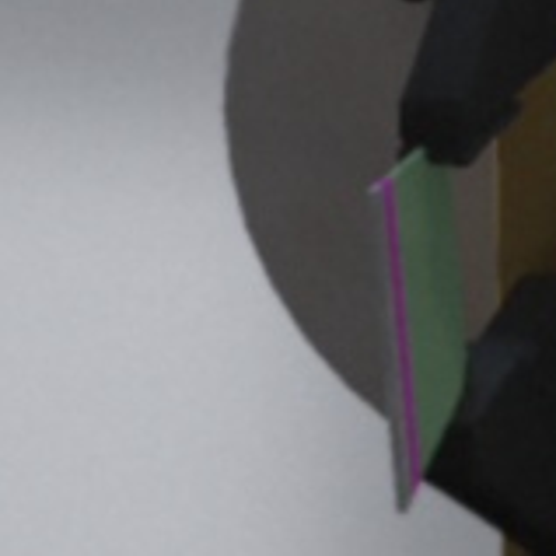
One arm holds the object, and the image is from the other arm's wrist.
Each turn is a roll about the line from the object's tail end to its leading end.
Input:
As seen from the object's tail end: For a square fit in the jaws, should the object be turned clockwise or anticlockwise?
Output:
anticlockwise
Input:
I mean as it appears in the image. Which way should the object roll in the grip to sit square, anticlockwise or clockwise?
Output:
clockwise
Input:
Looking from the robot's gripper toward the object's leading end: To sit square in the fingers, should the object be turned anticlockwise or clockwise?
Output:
anticlockwise
